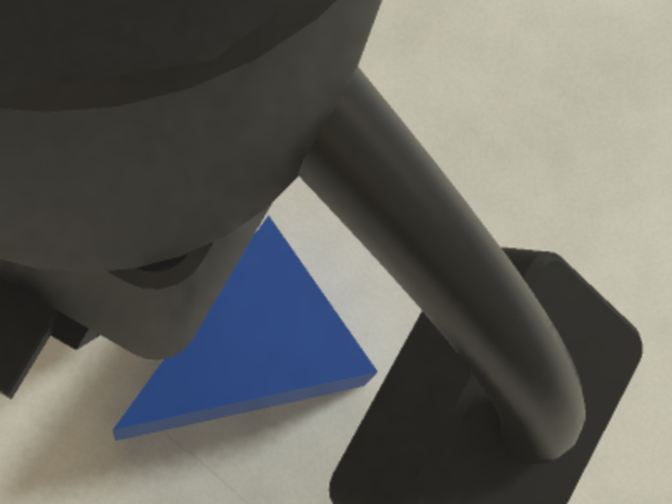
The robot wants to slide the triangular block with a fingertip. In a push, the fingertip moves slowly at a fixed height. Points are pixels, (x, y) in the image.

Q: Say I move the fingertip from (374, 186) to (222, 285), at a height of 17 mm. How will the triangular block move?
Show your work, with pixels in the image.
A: In the image, it goes mostly left.
The center of mass is at (250, 346). Projected to the push's height, it's at (252, 341).
The push's line passes above the center of mass.
Pushing left, above the center of mass, turns it counterclockwise.
Answer: It slides, and turns counterclockwise by about 40° (seen from above).
